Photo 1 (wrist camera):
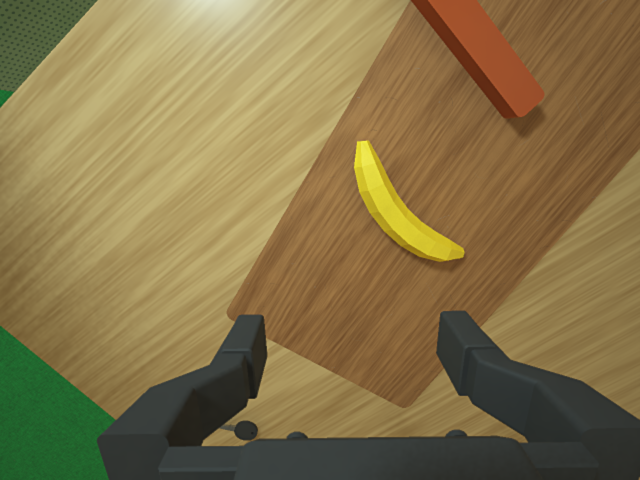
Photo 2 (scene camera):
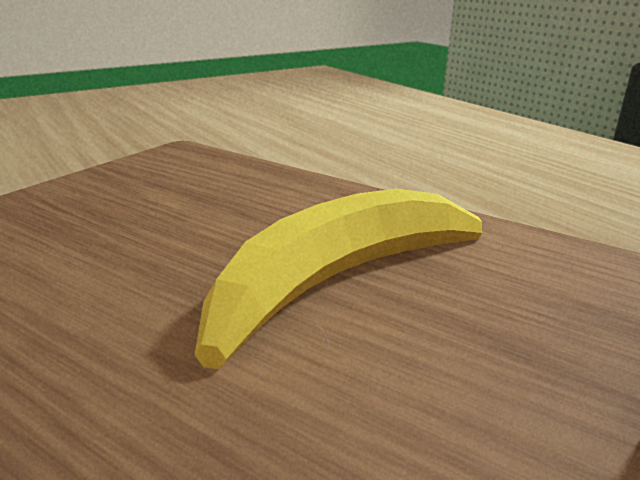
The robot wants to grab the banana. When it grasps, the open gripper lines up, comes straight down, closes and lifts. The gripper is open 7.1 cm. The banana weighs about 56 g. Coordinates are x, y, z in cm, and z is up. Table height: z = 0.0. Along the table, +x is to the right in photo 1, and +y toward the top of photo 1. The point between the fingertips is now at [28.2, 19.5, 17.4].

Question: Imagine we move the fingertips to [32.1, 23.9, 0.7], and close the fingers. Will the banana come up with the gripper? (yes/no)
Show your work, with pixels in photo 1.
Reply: Open fingertips: [340, 181] and [420, 179]
Their height above the table: 0.7 cm
Way in: clear.
The fingers overlap it by 1.7 cm from their tips.
Width at the pads: 3.3 cm
Once gripped, the pads press on it about 5° from head-on.
Weight: about 56 g
Center of mass: [400, 216], 3.9 cm horizontally from the middle of where it's gripped
The pads can hold that.
Answer: yes

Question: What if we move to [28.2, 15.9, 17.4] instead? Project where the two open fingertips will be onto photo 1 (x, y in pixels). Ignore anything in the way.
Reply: [270, 404] and [428, 402]

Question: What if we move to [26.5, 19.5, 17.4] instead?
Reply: [225, 336] and [396, 333]
